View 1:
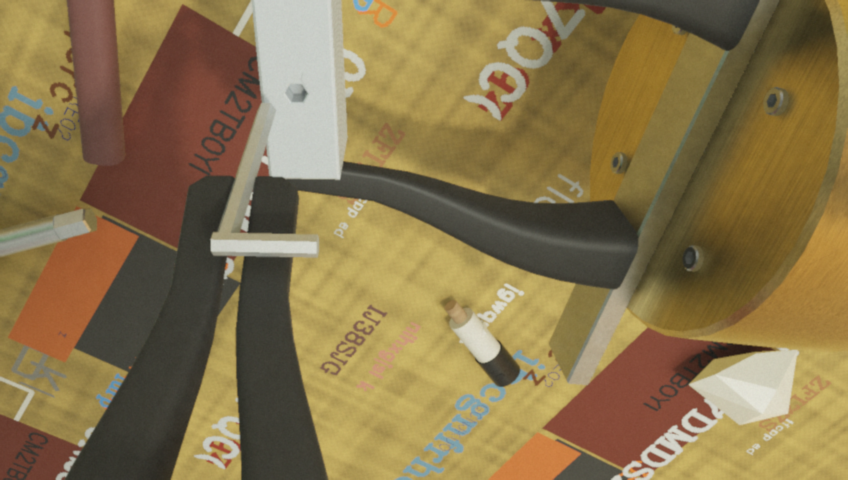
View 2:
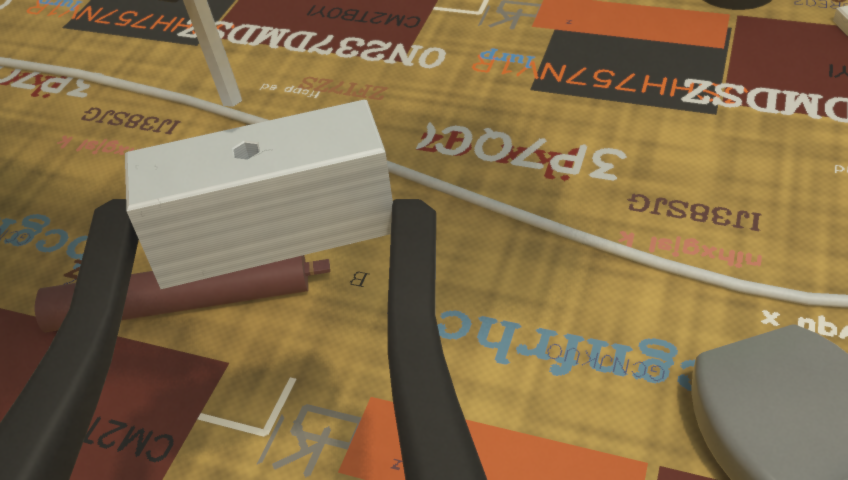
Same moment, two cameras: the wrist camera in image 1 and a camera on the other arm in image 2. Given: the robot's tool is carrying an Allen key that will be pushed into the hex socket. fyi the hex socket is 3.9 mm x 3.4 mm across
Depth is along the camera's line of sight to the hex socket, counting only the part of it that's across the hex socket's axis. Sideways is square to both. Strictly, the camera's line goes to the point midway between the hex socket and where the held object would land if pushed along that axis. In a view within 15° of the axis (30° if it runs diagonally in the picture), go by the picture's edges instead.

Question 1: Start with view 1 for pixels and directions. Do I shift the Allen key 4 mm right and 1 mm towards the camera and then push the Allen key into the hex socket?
Not yet. Tilt the Allen key's rear end 4° towards the camera, pivoting on its leading end. Then make that move, and guide it straight in.
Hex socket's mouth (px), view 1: [296, 93]
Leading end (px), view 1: [267, 109]
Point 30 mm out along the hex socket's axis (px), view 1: [267, 188]
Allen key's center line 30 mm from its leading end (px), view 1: [231, 222]
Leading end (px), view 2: [232, 101]
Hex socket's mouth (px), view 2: [245, 149]
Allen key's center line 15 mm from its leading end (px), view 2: [196, 4]
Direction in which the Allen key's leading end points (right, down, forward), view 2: [0.15, 0.69, 0.71]
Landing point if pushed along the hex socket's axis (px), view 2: [241, 133]
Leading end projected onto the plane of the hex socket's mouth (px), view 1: [272, 94]
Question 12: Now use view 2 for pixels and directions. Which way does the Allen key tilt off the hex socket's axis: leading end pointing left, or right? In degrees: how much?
Right, 4°
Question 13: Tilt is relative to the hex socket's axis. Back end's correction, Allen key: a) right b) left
a
